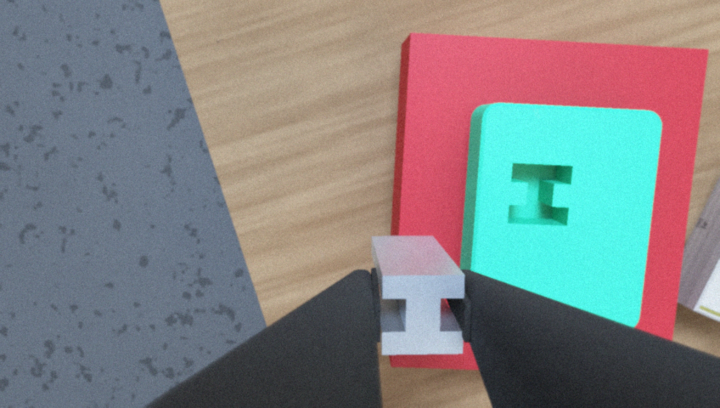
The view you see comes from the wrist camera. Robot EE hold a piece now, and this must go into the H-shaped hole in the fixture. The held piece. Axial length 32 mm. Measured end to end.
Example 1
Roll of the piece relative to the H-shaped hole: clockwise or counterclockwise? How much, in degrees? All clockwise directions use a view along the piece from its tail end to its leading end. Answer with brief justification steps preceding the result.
Across its leading end, its midline runs from [371, 266] to [432, 265]
Matched to the H-shaped hole, that would run from [371, 264] to [432, 267]
So it's rolled about 3° counterclockwise
=> Counterclockwise, 3°

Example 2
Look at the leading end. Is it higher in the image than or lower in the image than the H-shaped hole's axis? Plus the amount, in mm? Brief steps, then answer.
Leading end at [401, 265], H-shaped hole at [540, 194]
Gap along the axis ≈ 4.9 mm
Pushed straight in, it lands at [399, 260]
Its miss has a component of 64.9 px down in the image
Scale that way ≈ 4.53 px/mm
Offset = 64.9 / 4.53 = 14.3 mm
=> Lower, 14.3 mm

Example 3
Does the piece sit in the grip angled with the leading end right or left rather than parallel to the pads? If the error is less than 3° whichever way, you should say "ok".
ok
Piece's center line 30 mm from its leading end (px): [421, 310]
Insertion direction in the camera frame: [-0.03, -0.14, 0.99]
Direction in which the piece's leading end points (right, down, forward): [-0.03, -0.14, 0.99]
